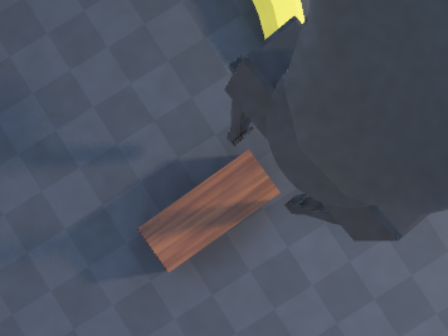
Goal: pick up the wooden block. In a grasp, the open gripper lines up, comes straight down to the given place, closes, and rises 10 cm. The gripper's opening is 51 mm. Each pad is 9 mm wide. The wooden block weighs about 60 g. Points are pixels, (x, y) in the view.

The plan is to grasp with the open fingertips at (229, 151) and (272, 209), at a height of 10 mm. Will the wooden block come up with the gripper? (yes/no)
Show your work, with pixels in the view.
Way in: clear.
The fingers overlap it by 20 mm from their tips.
Width at the pads: 35 mm
Once gripped, the pads press on it head-on.
Weight: about 60 g
Center of mass: (206, 211), 39 mm horizontally from the middle of where it's gripped
The pads can hold that.
Answer: yes
